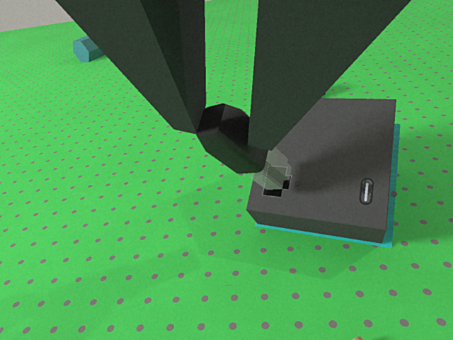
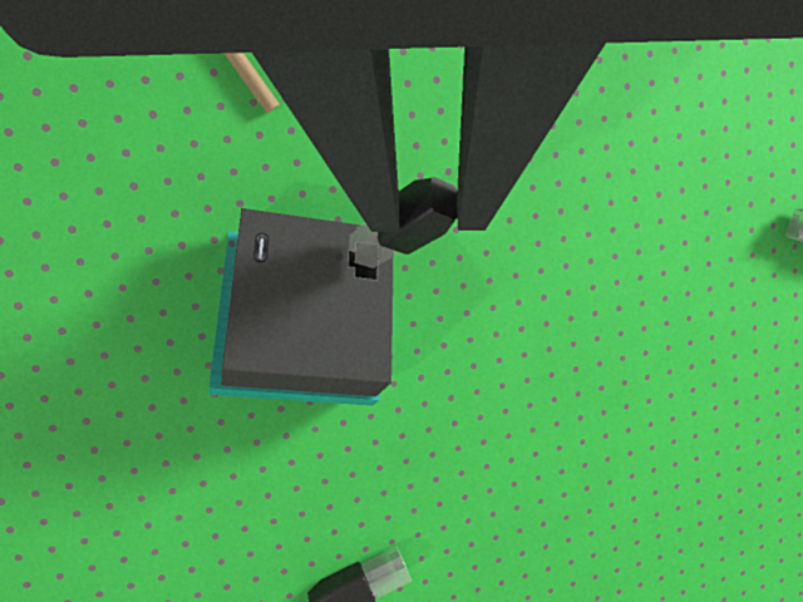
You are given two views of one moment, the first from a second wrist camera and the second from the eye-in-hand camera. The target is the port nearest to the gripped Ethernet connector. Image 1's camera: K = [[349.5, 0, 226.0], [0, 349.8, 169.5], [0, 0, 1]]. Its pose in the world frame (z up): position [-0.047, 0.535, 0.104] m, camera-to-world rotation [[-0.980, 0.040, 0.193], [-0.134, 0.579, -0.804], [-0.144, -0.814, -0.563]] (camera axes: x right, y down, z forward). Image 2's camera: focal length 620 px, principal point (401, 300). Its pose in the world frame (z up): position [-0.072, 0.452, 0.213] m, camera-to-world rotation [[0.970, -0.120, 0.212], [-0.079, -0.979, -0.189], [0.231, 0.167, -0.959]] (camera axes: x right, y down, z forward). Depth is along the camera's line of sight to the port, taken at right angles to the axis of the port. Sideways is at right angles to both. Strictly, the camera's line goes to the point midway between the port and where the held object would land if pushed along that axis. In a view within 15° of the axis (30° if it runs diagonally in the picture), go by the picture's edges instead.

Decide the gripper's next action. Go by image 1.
Tilt the gripped Ethernet connector's back end 17° right and 12° towards the camera, pivoting on its tip. Shift the gripped Ethernet connector 1.9 mm left and 1.7 mm away from the camera. Then push it straight in.
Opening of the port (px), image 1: (274, 181)
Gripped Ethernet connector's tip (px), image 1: (277, 174)
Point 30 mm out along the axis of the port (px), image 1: (256, 143)
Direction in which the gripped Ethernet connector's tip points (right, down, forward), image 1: [0.61, 0.43, 0.66]
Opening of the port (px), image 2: (366, 261)
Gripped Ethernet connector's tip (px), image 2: (364, 247)
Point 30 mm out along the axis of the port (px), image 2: (391, 215)
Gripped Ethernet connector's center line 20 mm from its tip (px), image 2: (404, 223)
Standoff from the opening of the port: 7.9 mm
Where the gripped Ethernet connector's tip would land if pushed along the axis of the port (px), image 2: (358, 258)
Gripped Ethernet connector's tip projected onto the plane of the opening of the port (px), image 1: (281, 182)
